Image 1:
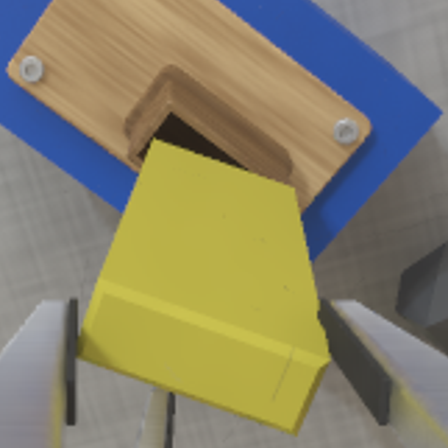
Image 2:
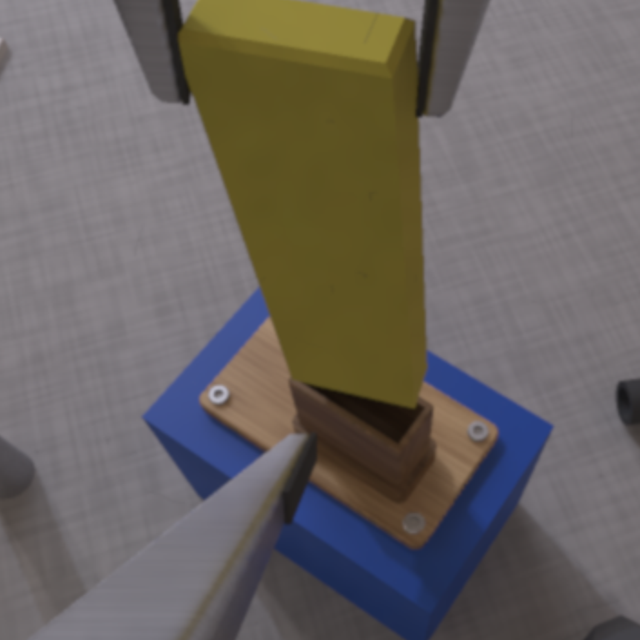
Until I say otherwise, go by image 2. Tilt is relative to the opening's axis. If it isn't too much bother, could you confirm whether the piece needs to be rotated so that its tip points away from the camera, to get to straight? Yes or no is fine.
Yes
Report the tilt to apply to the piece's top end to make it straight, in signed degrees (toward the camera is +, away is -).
+3°
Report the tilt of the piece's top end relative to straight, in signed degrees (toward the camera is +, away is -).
-3°
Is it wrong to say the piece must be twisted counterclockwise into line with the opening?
Yes
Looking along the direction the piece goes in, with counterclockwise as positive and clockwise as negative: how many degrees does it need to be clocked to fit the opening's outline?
-18°
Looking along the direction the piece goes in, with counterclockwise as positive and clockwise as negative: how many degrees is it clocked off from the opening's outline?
18°
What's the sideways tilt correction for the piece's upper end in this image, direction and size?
Right, 3°
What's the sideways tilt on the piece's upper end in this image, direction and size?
Left, 3°
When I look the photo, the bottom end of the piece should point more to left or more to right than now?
left
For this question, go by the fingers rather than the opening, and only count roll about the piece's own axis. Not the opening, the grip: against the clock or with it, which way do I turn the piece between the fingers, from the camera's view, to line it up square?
against
